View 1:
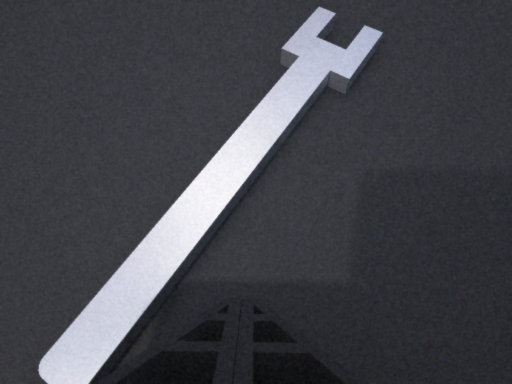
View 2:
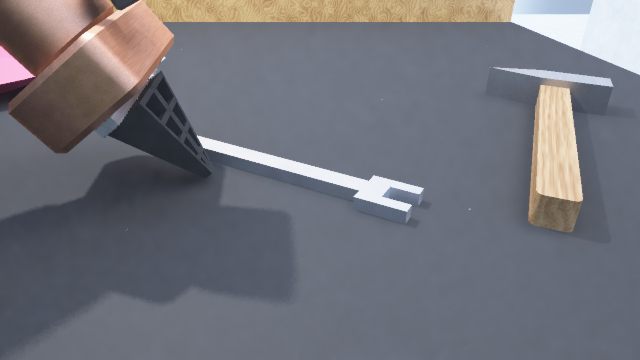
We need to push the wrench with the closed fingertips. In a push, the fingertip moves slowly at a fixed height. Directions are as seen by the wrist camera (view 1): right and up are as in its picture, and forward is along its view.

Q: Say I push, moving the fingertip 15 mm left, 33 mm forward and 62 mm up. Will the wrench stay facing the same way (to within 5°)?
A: No.

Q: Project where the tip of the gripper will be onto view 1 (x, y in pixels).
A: (205, 111)

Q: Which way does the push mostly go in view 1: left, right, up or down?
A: up

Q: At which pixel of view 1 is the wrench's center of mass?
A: (254, 144)

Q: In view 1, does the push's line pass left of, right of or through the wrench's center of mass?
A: Left of it
